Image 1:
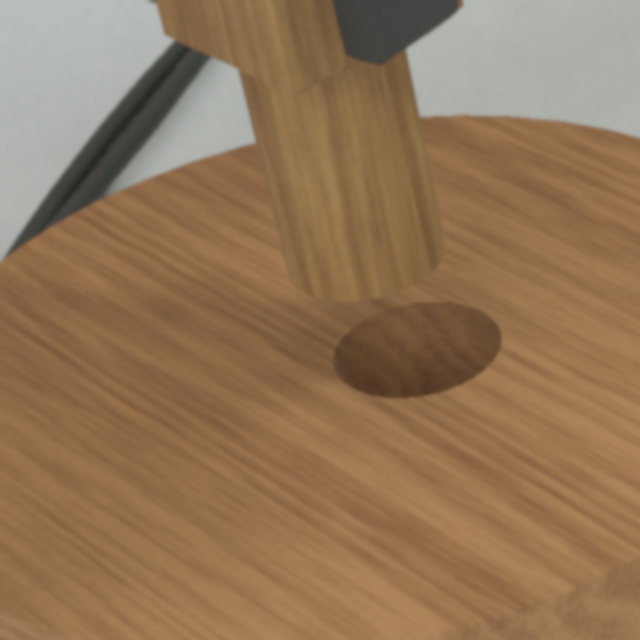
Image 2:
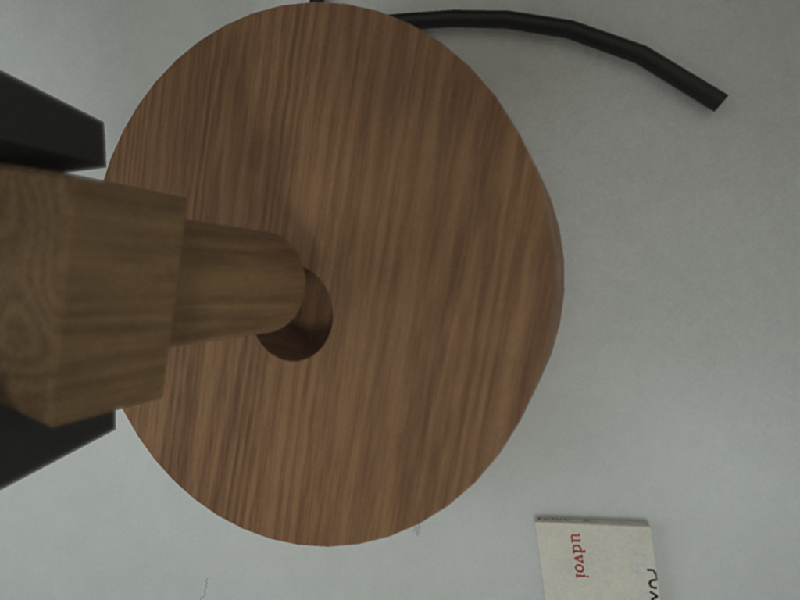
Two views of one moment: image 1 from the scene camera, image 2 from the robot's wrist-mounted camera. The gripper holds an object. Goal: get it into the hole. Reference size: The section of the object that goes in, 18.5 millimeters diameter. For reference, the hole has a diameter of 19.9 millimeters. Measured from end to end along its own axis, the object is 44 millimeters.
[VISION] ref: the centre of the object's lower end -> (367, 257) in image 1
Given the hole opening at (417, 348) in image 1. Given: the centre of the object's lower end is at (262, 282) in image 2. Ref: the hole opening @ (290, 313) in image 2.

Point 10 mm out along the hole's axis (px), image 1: (403, 276)
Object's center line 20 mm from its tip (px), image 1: (333, 105)
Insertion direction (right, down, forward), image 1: [0.08, 0.80, 0.59]
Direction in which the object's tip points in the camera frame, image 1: [0.10, 0.80, 0.59]
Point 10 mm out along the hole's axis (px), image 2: (259, 317)
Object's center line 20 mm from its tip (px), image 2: (173, 282)
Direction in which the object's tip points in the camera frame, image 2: [0.38, -0.03, 0.93]
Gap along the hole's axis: 10.2 mm
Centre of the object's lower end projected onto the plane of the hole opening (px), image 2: (294, 281)
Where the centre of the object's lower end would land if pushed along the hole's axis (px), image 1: (382, 330)

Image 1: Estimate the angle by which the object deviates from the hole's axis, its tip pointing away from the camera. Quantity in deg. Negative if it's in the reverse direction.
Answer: 0

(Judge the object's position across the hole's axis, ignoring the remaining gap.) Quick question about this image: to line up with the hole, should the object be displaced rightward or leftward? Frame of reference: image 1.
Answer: It should be displaced rightward.

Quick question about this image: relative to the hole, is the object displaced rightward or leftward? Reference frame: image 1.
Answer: It's displaced leftward.

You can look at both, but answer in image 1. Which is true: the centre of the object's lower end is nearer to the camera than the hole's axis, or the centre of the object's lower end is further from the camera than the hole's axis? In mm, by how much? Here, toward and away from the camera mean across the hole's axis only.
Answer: 5.4 mm further

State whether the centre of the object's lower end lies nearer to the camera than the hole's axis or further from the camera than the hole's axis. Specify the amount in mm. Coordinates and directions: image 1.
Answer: 5.4 mm further

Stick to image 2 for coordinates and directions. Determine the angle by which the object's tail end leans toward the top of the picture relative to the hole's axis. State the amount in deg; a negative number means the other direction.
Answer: +1
